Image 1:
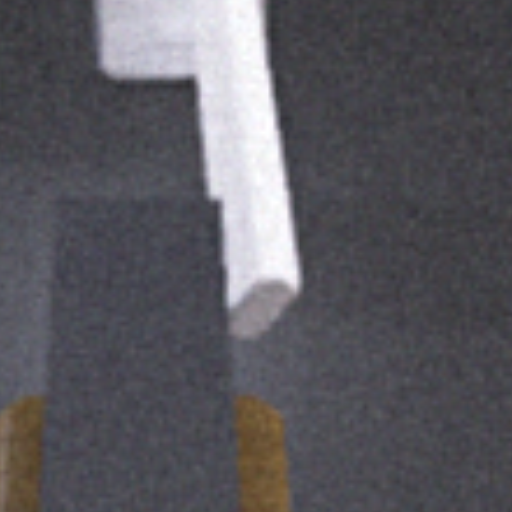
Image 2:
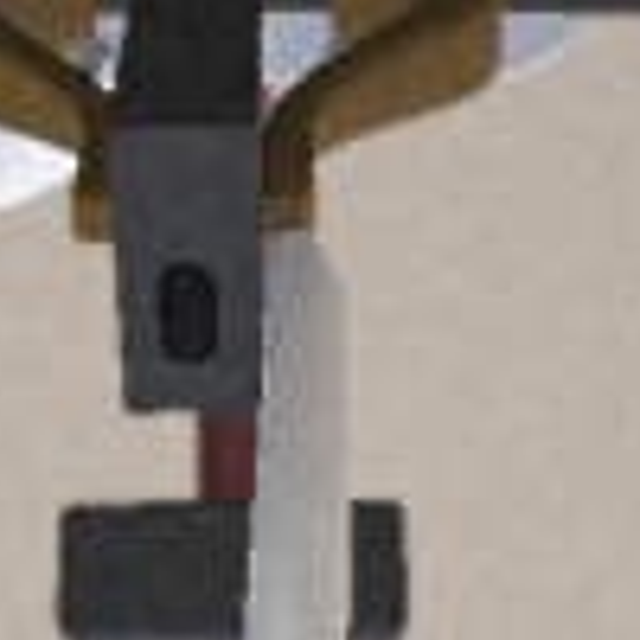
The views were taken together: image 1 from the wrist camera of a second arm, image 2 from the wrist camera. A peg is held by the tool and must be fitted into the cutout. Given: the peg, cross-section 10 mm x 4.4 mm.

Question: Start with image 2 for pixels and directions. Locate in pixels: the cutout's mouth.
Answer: [188, 314]
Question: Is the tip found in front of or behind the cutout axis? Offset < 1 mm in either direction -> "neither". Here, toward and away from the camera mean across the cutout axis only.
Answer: In front
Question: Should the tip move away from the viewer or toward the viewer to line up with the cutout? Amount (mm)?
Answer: Away, 6 mm
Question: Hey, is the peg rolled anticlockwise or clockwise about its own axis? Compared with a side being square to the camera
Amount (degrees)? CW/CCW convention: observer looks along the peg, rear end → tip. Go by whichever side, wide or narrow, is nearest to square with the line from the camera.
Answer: Anticlockwise, 28°
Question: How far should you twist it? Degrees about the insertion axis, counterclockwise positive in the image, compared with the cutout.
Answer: -27
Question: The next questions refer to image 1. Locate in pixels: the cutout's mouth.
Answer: [137, 286]
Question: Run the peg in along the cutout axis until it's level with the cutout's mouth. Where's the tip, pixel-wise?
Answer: [261, 325]
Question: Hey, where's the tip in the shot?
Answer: [260, 309]
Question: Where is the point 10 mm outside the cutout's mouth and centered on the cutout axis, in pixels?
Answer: [137, 208]
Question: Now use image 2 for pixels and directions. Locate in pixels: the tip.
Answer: [309, 272]
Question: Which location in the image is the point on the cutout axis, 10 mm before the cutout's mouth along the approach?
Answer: [184, 368]
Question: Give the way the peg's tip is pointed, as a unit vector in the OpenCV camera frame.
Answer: [0.04, -0.66, 0.75]
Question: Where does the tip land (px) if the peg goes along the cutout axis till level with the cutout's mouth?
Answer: [309, 262]
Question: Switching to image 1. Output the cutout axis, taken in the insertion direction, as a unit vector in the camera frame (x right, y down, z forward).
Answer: [0.00, 0.78, -0.63]
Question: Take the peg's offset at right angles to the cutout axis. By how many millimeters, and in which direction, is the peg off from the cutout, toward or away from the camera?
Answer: 6 mm away from the camera
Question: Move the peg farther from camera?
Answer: No
